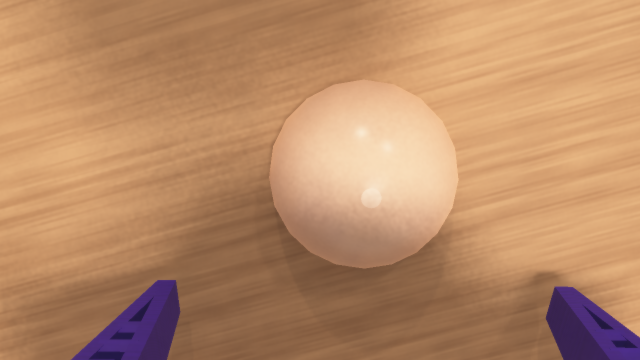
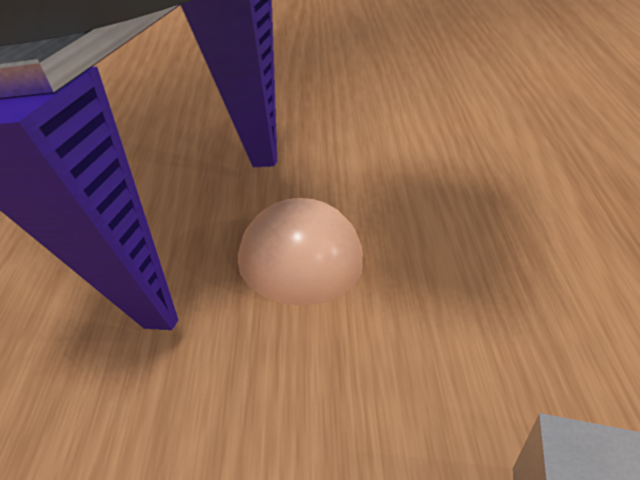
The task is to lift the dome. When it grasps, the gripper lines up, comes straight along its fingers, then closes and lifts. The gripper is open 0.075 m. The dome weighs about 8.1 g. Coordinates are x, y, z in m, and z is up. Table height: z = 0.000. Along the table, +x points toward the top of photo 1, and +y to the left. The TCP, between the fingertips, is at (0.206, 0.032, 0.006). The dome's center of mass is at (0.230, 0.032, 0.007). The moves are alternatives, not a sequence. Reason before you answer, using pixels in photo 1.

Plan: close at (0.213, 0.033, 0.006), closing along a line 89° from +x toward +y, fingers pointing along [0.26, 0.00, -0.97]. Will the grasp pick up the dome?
Open fingertips: (169, 262) and (546, 268)
Their height above the table: 0.006 m
Way in: clear.
The fingers overlap it by 0.005 m from their tips.
They meet a corner or a slope.
That's too steep for friction to hold.
Answer: No

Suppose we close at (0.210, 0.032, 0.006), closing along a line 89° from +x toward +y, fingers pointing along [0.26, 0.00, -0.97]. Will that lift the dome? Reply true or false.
Open fingertips: (175, 275) and (552, 281)
Their height above the table: 0.006 m
Way in: clear.
The fingers overlap it by 0.002 m from their tips.
They only catch its edge, so the first finger pushes it aside.
Answer: false
